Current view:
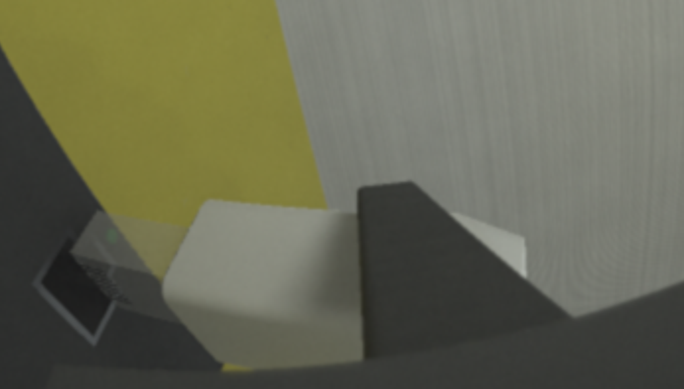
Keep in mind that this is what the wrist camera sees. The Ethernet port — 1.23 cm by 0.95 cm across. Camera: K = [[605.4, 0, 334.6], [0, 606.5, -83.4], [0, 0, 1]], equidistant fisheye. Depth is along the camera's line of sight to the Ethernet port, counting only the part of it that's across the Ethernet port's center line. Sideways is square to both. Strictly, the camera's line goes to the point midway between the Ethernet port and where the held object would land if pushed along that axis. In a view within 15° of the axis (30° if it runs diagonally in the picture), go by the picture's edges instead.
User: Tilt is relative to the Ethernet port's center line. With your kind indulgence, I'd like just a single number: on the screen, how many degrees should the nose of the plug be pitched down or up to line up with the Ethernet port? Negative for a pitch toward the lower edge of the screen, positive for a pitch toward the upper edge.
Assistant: -3°
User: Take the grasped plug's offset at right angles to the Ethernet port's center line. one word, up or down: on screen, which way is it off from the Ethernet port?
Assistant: up
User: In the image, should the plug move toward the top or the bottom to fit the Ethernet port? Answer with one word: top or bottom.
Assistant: bottom
